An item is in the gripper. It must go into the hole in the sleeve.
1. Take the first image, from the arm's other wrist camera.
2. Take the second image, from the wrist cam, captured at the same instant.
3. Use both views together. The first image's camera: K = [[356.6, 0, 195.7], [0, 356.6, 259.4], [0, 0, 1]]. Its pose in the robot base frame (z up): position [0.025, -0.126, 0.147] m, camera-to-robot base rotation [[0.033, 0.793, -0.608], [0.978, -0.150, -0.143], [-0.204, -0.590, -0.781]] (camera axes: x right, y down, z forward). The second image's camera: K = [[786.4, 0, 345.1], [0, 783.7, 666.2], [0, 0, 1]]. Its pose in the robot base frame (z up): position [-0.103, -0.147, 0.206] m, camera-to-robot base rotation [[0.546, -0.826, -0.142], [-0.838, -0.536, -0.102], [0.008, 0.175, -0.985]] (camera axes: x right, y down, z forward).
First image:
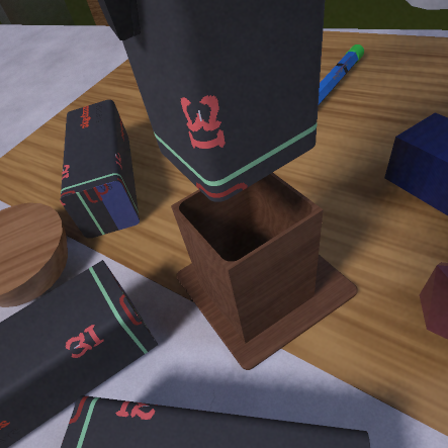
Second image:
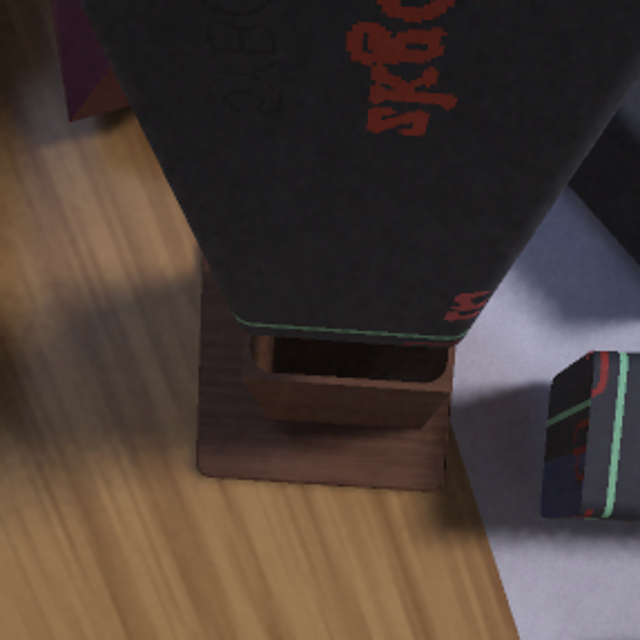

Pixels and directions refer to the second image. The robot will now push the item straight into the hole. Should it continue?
Yes. It's lined up and straight, so push it straight in.
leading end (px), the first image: (233, 146)
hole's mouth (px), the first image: (242, 207)
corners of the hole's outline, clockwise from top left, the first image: (175, 205), (252, 160), (317, 209), (229, 265)
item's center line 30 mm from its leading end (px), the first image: (216, 34)
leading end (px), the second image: (357, 214)
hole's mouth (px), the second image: (354, 272)
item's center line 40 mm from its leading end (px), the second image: (368, 46)
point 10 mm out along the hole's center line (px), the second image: (355, 253)
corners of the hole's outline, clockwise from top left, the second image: (257, 155), (463, 170), (445, 384), (249, 371)
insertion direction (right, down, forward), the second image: [-0.01, -0.17, 0.98]
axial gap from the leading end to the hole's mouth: 25.6 mm
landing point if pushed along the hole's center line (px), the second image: (354, 272)
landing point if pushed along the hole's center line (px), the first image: (242, 207)
